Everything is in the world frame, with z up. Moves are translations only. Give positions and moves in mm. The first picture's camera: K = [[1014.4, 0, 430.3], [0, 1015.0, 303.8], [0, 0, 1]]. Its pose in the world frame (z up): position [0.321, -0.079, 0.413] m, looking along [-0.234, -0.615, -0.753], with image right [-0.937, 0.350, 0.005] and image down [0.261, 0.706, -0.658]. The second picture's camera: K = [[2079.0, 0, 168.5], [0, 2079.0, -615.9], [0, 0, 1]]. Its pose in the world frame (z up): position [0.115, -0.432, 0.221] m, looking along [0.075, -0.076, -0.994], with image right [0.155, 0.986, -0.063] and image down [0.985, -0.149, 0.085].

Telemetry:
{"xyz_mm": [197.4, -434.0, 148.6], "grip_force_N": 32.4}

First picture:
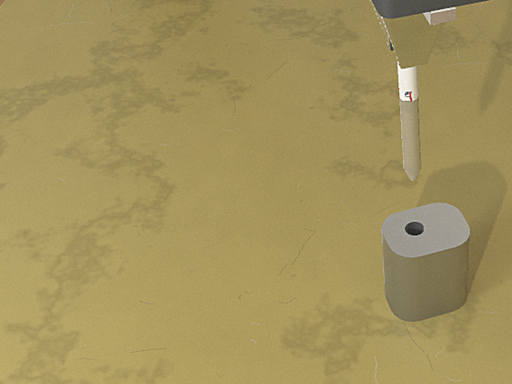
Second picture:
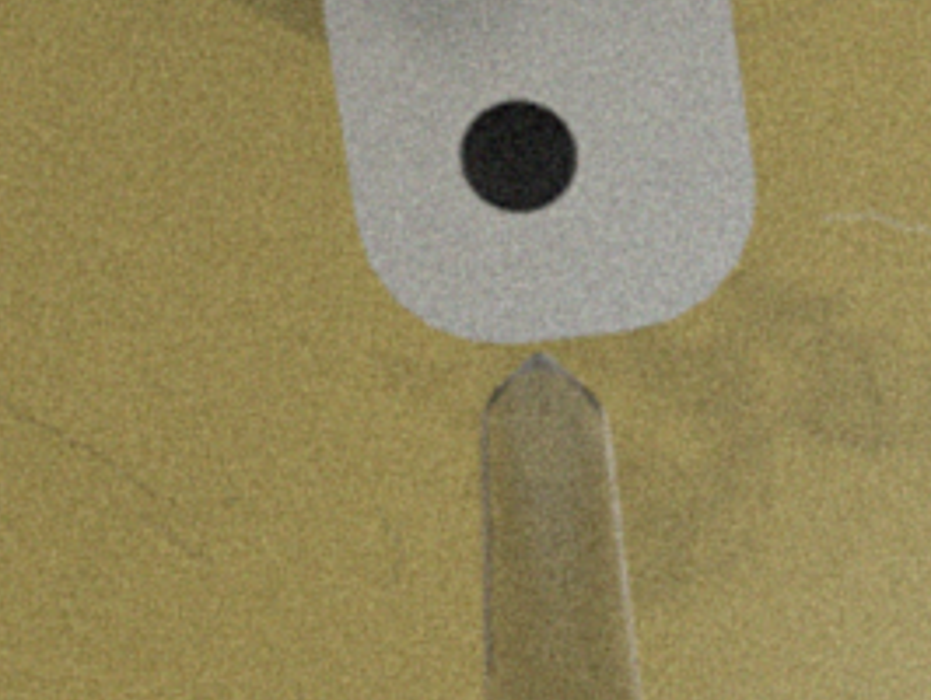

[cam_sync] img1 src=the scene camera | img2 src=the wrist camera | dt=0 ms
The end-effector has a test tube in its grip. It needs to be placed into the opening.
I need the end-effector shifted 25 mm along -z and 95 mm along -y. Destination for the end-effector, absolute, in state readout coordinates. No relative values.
[197.4, -529.0, 123.6]
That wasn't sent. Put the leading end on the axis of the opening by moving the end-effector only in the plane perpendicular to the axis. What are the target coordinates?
[197.4, -432.2, 148.6]
